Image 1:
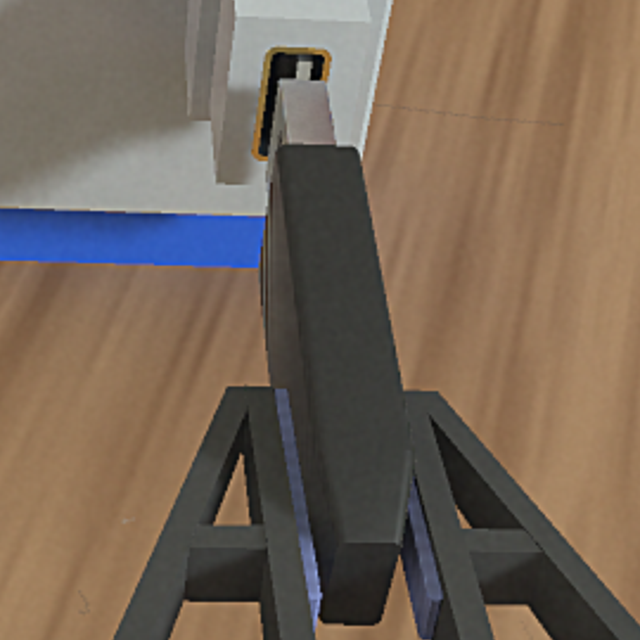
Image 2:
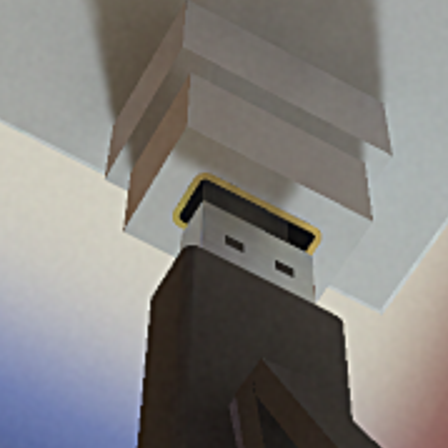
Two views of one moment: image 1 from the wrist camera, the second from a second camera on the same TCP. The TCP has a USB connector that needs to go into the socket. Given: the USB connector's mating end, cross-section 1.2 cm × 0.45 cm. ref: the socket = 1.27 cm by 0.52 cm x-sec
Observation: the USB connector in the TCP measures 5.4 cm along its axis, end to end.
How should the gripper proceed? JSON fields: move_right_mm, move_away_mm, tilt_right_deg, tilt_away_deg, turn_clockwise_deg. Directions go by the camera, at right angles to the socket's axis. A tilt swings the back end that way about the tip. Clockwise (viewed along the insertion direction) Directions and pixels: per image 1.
{"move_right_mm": -0.1, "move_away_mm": 0.0, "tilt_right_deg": 0, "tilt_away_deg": 0, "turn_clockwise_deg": 0}
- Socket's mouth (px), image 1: (290, 106)
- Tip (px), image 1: (294, 129)
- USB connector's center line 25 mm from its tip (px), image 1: (320, 310)
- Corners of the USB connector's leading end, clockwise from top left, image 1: (279, 77), (326, 79), (309, 178), (264, 176)
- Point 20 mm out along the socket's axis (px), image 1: (310, 242)
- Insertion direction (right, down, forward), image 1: [-0.04, -0.69, 0.72]
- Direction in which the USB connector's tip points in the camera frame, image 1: [-0.04, -0.69, 0.72]
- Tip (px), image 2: (246, 245)
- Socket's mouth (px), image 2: (247, 226)
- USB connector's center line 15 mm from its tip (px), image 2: (247, 327)
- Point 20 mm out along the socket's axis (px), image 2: (247, 334)
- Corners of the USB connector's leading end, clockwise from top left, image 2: (203, 199), (314, 255), (289, 291), (179, 236)
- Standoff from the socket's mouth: 3.7 mm
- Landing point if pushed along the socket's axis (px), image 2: (246, 227)
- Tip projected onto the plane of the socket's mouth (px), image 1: (291, 105)
